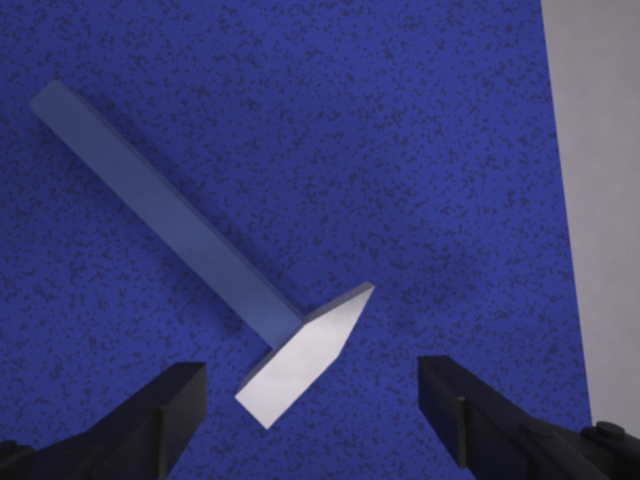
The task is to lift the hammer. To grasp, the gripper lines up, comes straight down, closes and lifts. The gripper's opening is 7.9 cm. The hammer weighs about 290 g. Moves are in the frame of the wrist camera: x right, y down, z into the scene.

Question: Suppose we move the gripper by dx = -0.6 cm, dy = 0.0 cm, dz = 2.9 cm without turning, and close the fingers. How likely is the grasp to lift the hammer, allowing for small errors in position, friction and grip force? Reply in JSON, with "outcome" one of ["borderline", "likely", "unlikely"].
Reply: {"outcome": "unlikely"}

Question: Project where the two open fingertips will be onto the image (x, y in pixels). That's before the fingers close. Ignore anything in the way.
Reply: (215, 358) and (385, 354)

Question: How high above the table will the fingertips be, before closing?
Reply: 2.8 cm
